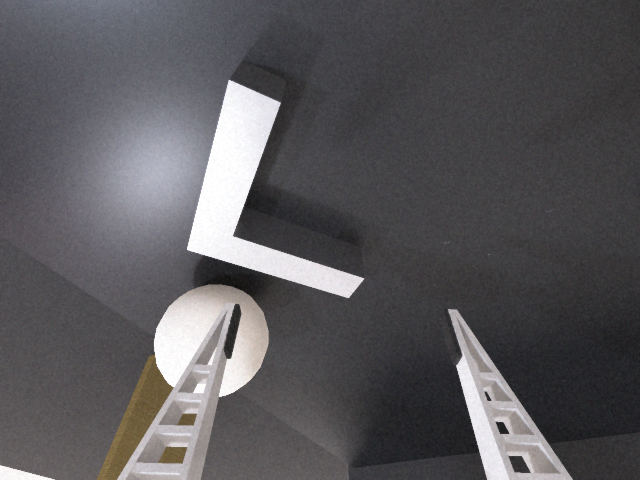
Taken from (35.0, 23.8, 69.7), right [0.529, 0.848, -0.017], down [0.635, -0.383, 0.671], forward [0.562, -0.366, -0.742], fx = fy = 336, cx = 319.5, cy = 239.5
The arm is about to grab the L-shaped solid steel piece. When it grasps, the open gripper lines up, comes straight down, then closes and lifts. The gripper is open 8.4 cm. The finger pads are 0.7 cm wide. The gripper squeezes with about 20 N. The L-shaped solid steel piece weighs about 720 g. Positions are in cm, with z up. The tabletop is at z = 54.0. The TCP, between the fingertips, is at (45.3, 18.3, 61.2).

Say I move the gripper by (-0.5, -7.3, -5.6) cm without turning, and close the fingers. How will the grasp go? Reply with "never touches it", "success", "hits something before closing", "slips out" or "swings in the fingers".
hits something before closing

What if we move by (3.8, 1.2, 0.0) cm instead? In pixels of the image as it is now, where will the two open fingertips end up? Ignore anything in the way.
(313, 342) and (491, 347)

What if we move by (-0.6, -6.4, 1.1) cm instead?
(119, 365) and (304, 370)

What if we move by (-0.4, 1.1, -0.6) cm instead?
(257, 282) and (460, 288)

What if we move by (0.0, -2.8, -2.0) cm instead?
(206, 291) and (376, 296)

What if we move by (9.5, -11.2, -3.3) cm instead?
(220, 382) and (328, 385)

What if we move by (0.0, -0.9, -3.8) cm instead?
(240, 253) and (404, 257)

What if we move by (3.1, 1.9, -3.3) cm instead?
(319, 275) and (479, 279)

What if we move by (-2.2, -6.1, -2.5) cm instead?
(128, 281) and (295, 286)
